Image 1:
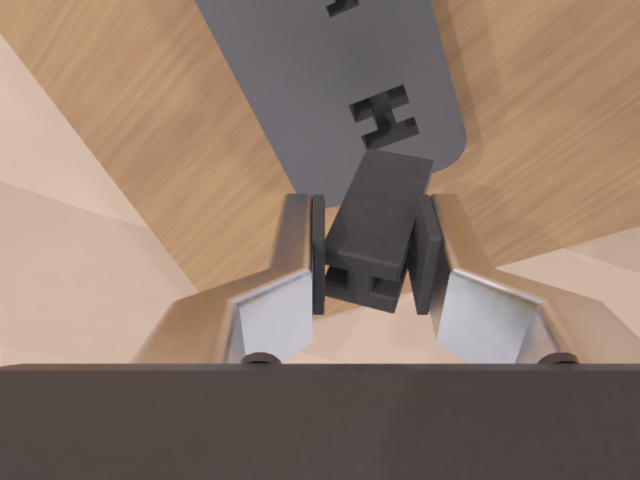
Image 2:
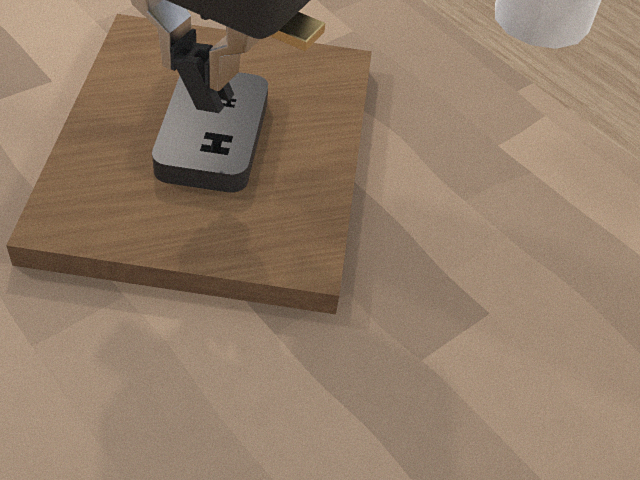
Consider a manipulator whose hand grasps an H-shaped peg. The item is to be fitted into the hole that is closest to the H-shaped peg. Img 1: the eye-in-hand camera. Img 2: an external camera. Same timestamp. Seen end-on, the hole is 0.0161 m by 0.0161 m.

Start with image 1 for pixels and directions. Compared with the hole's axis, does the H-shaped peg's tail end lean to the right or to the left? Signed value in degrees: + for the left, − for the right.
20.6
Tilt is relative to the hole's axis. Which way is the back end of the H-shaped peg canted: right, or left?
It's canted left.
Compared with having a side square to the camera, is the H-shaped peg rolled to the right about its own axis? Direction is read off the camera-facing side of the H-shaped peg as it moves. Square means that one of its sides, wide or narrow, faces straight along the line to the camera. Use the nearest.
no
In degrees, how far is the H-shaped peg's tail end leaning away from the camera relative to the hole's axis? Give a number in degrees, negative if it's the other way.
3.2
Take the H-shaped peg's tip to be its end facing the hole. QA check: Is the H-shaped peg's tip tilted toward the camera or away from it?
The tip is tilted 3.2° toward the camera.
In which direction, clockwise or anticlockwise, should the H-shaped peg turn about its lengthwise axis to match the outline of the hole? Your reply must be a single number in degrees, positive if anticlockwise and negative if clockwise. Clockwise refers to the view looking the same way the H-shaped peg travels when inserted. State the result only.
22.6
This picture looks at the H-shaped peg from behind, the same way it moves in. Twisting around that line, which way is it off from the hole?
Clockwise.
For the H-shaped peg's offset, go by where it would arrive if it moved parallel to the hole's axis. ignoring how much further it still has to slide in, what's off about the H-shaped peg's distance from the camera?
it's too far
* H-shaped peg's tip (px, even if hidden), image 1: [397, 178]
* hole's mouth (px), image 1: [384, 119]
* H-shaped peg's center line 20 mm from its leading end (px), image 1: [376, 235]
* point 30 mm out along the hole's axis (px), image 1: [396, 174]
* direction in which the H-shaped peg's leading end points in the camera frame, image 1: [0.32, -0.69, 0.65]
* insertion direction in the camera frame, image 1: [0.00, -0.62, 0.79]
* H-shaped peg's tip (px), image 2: [215, 102]
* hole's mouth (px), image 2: [216, 143]
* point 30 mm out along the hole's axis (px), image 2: [216, 102]
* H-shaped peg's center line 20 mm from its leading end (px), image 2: [202, 73]
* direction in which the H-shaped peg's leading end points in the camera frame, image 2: [0.27, 0.65, 0.71]
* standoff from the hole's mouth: 3.07 cm
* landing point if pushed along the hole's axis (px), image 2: [216, 144]
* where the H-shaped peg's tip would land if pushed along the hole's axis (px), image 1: [385, 122]
